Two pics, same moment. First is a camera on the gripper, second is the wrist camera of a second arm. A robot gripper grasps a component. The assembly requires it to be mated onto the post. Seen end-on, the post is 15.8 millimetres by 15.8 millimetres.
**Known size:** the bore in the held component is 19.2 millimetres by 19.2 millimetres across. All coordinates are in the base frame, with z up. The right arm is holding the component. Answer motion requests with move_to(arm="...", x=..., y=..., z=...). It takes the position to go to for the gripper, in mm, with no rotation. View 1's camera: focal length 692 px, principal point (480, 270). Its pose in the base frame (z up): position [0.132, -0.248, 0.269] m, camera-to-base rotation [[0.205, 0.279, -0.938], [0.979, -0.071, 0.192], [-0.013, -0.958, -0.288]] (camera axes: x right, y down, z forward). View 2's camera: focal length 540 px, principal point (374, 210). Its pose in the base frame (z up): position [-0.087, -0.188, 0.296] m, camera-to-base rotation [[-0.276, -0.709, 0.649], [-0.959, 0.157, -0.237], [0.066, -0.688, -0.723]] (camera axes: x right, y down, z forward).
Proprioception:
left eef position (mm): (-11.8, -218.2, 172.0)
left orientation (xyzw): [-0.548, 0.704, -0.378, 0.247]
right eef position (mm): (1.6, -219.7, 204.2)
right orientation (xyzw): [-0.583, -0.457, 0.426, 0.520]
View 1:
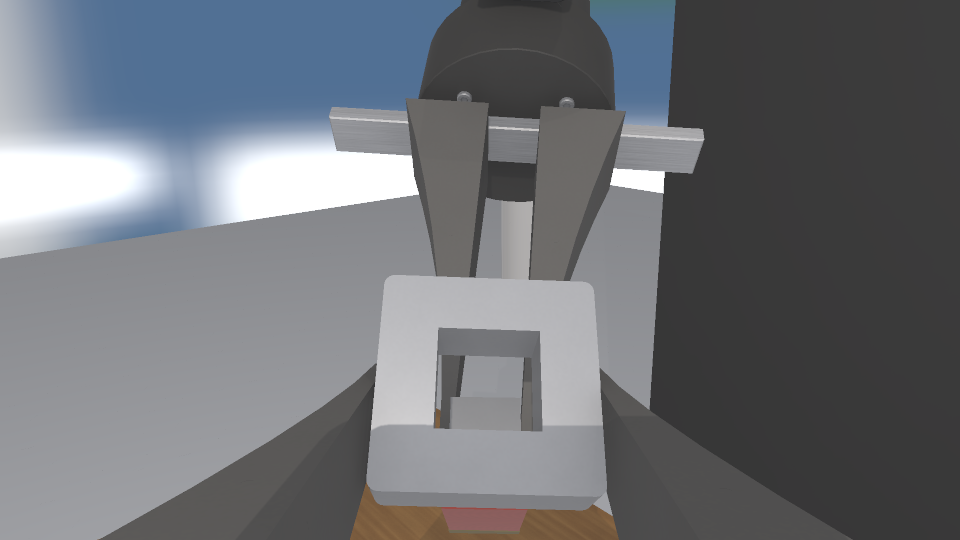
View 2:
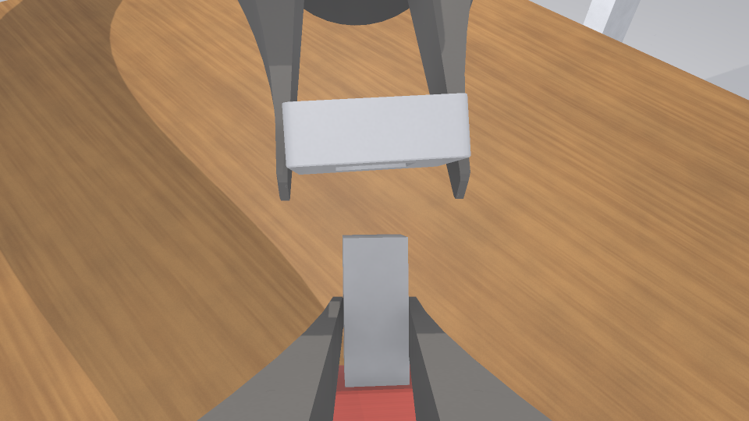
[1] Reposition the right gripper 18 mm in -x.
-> move_to(arm="right", x=-16.4, y=-219.7, z=204.2)
